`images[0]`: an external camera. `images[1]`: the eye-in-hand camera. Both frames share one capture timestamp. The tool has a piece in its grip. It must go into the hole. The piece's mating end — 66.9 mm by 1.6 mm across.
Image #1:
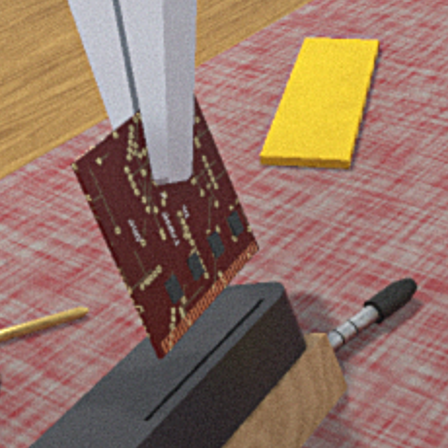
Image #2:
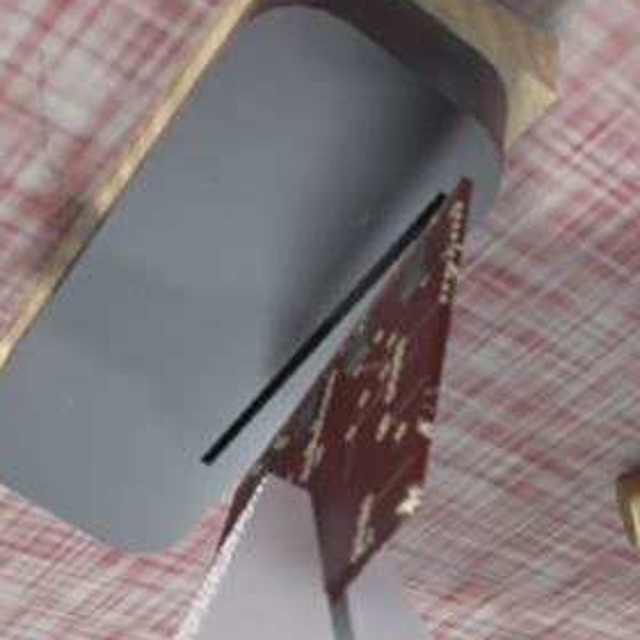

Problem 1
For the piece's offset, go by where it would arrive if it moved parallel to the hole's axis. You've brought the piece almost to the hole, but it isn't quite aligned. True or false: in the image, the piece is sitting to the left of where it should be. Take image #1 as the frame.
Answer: False
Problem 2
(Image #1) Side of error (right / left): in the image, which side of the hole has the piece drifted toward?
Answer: Right
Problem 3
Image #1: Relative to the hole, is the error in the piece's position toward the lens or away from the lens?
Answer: Away from the lens
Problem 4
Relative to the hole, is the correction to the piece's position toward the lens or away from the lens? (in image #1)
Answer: Toward the lens
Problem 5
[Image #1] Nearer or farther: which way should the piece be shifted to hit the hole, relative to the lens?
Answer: Nearer
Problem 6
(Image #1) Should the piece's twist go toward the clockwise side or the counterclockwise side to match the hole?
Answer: clockwise
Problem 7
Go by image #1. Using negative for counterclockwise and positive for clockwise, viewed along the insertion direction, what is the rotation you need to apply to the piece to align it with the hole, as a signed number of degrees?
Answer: +5.9°
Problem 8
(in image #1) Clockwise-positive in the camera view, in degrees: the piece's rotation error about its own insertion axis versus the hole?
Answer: -5.9°
